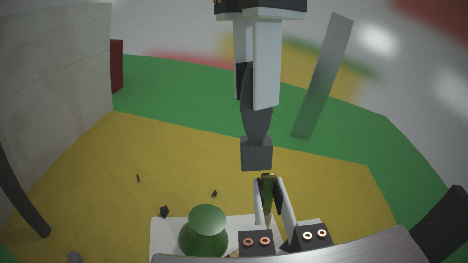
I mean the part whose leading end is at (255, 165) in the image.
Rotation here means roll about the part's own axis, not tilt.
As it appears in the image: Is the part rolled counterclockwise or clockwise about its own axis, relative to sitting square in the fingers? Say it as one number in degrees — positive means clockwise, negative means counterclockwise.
26
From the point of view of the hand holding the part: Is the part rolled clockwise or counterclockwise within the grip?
Clockwise
